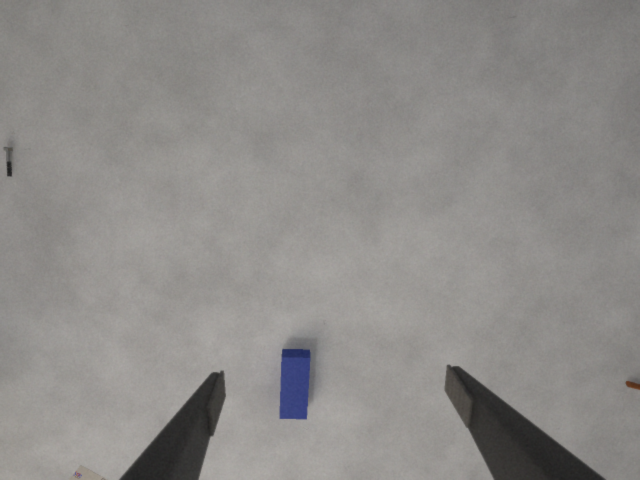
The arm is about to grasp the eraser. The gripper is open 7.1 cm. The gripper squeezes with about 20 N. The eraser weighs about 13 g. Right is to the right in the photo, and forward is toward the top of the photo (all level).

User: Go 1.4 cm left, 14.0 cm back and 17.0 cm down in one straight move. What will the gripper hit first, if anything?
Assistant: The table
